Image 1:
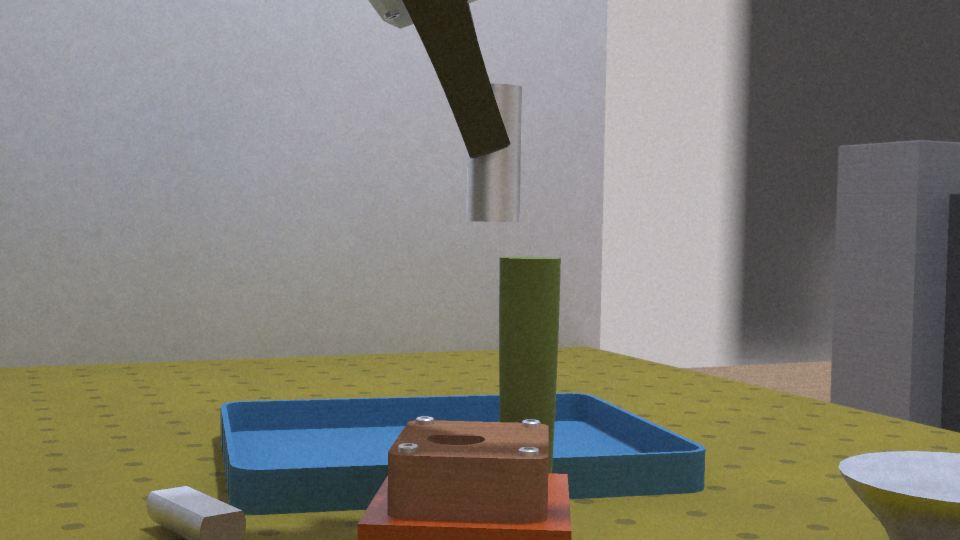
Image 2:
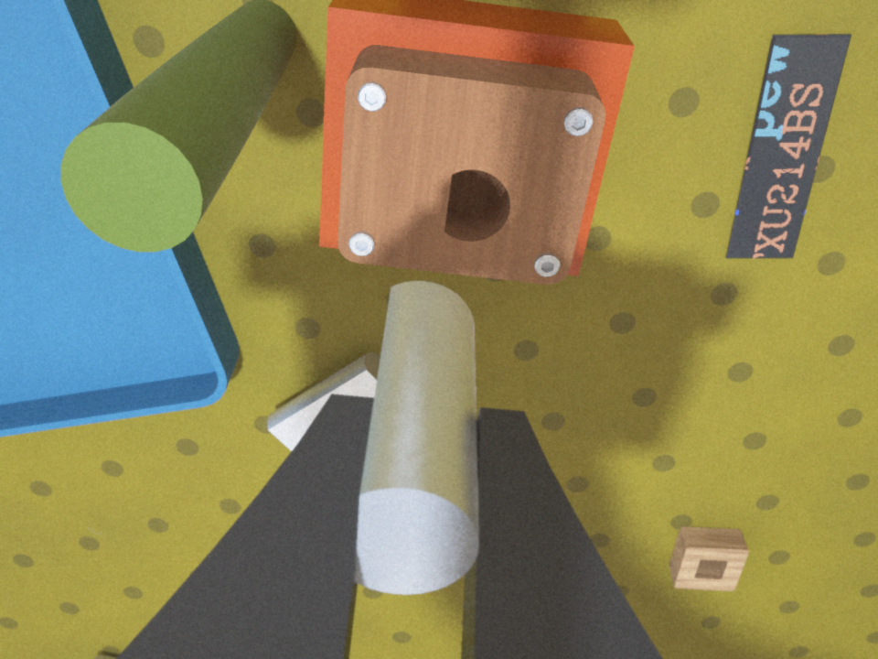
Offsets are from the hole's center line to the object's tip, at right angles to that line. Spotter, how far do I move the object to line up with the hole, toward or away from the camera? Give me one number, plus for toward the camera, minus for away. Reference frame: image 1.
+8.7 mm

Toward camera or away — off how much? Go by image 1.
8.7 mm away from the camera.

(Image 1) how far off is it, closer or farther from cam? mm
farther, 8.7 mm

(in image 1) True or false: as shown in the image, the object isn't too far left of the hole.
True
